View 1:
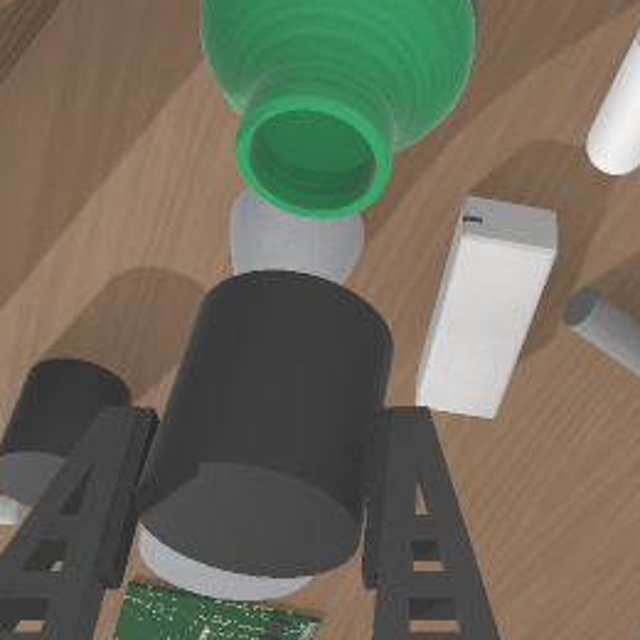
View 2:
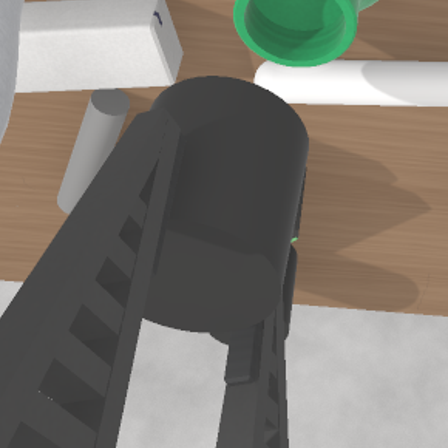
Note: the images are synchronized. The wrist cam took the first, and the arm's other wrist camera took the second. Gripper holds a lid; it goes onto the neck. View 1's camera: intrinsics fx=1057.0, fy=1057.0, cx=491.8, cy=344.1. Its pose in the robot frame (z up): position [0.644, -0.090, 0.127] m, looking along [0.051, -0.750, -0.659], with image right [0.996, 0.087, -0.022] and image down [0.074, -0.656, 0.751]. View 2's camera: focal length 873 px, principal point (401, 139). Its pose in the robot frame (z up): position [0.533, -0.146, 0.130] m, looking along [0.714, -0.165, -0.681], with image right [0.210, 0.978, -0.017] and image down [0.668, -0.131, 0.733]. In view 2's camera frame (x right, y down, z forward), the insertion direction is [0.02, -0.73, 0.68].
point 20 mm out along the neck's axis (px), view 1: (291, 262)
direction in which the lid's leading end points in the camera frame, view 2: [0.06, -0.70, 0.71]
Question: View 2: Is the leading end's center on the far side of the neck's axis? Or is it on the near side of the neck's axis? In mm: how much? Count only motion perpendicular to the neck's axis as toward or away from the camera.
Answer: 4.6 mm to the far side
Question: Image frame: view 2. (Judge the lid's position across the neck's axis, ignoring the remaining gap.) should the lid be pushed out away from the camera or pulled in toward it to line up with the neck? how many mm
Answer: pulled in toward the camera, 4.6 mm
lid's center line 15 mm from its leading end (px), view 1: (272, 430)
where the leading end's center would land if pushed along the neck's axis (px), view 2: (250, 34)
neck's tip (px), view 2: (295, 23)
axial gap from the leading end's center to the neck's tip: 24.9 mm
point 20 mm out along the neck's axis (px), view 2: (282, 103)
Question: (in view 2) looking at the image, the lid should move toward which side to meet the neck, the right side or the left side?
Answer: the right side
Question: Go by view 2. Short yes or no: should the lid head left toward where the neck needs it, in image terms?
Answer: No
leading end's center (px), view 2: (229, 136)
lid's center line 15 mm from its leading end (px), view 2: (208, 207)
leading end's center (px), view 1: (296, 336)
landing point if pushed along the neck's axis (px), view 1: (321, 209)
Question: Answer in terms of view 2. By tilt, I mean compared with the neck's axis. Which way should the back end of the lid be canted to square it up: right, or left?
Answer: It should be canted right.
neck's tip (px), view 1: (312, 162)
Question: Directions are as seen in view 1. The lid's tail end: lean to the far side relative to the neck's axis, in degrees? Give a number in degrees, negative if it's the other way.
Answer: 2
